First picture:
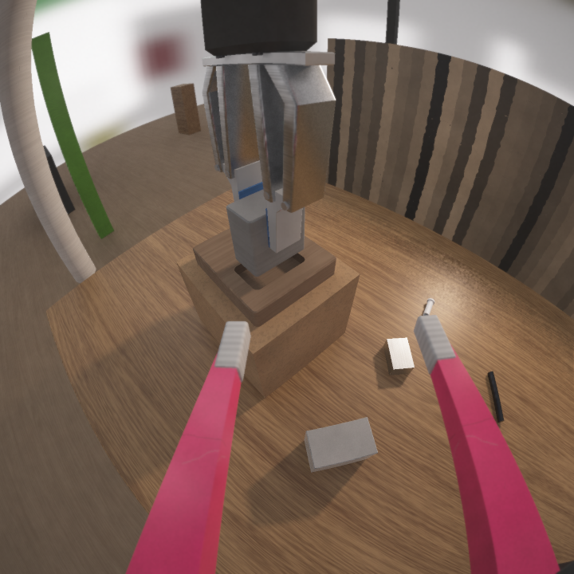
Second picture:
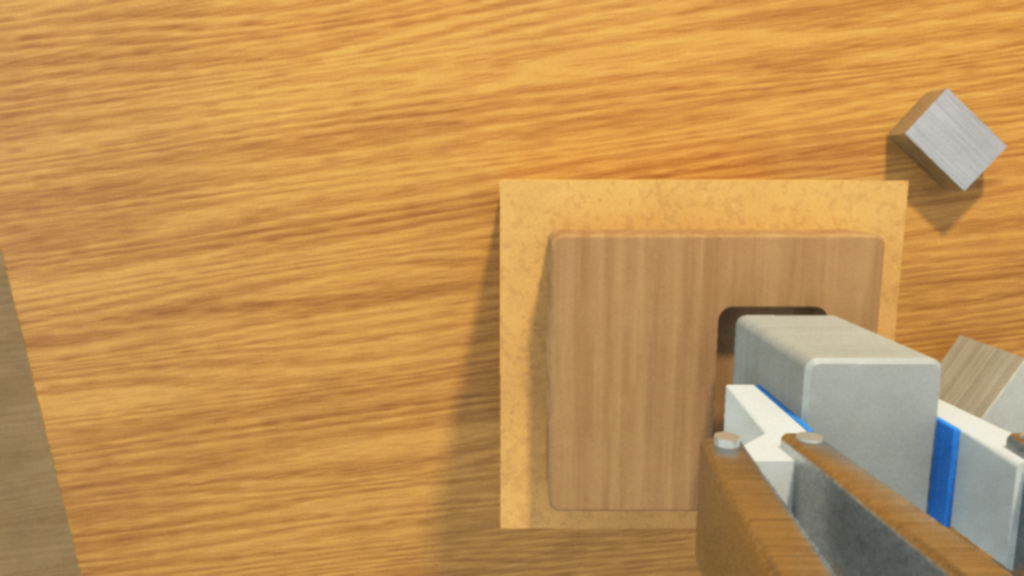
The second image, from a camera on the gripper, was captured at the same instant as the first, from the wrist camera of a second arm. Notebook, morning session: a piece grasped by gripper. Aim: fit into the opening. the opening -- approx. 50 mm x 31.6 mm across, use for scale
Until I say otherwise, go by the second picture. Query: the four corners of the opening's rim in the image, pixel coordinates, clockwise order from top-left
(718, 306), (829, 306), (817, 471), (710, 471)
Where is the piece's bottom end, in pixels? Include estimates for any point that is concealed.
(782, 397)
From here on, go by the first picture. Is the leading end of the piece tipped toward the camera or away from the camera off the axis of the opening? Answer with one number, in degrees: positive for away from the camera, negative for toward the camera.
0
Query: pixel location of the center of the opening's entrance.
(269, 264)
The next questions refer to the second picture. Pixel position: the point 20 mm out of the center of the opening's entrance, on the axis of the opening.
(796, 413)
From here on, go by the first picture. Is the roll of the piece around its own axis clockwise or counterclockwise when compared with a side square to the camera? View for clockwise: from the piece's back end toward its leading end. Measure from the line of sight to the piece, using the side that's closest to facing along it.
counterclockwise
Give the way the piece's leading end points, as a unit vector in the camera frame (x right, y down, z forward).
[0.02, 0.66, 0.75]
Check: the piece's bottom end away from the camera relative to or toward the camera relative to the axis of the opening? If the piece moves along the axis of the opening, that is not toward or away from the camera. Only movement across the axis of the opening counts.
away
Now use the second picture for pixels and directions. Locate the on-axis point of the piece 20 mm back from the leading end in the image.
(812, 422)
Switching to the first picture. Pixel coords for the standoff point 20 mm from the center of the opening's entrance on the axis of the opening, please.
(268, 244)
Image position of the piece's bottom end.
(270, 253)
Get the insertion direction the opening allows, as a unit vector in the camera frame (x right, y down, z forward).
[0.02, 0.66, 0.75]
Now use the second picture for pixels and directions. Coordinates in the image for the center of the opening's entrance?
(768, 390)
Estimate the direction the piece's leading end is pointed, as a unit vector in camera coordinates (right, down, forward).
[0.01, -0.16, 0.99]
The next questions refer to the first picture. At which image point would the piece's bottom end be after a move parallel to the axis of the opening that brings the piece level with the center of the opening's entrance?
(271, 263)
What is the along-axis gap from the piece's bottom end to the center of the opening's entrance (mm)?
10 mm
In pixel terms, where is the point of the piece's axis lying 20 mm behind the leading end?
(268, 232)
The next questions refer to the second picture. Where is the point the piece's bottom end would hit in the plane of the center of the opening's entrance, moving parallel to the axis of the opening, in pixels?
(768, 386)
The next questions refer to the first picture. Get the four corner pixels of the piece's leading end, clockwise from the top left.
(236, 258), (281, 233), (303, 249), (257, 277)
